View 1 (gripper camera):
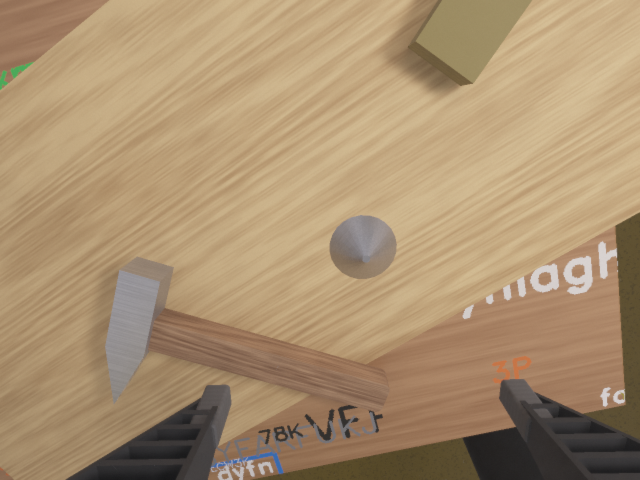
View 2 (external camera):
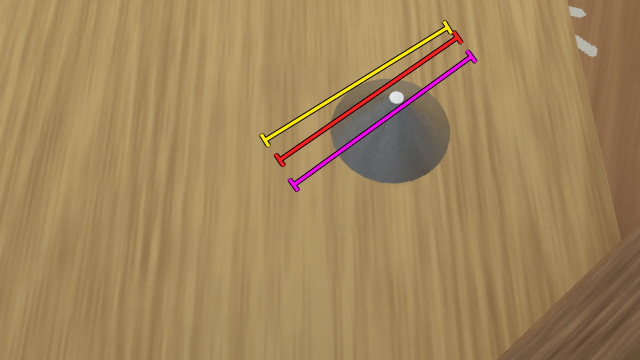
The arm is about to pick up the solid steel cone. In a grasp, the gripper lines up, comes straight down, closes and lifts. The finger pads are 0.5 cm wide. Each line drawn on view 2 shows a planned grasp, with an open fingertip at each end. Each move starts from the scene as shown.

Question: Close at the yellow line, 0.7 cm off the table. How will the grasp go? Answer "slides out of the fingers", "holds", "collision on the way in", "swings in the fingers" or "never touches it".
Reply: never touches it

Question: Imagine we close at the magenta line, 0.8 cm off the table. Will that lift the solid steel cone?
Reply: No
